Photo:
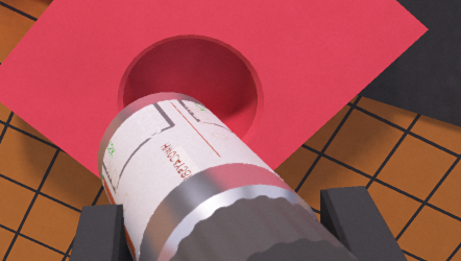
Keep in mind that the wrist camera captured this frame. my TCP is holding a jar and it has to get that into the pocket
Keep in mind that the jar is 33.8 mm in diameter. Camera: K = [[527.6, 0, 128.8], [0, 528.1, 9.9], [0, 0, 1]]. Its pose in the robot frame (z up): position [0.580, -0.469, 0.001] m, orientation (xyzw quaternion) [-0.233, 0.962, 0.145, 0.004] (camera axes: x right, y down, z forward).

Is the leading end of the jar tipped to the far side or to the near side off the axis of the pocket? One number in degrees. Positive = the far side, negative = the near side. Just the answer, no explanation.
+3
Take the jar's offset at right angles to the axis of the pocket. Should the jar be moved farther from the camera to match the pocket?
Yes
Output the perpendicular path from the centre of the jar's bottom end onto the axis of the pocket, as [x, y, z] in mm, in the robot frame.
[-9.2, -2.5, 0.0]
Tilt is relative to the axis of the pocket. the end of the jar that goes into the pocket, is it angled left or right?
left
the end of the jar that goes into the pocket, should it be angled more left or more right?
right
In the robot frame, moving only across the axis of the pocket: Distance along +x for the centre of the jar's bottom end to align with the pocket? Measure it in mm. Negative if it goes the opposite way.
-9
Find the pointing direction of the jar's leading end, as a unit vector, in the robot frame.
[0.27, 0.21, -0.94]
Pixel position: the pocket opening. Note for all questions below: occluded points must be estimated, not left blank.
(189, 103)
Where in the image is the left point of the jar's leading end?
(103, 158)
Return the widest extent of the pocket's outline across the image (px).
136 px
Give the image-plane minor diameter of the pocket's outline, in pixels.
122 px
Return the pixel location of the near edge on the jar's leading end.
(156, 97)
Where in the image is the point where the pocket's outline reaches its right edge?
(258, 103)
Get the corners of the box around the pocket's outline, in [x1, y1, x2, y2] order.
[122, 40, 258, 163]
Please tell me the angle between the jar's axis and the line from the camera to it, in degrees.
33°
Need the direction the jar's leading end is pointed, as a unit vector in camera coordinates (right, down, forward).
[-0.26, -0.21, 0.94]
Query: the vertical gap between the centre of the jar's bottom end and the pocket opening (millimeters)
32 mm
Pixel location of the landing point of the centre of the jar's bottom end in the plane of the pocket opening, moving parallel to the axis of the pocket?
(160, 97)
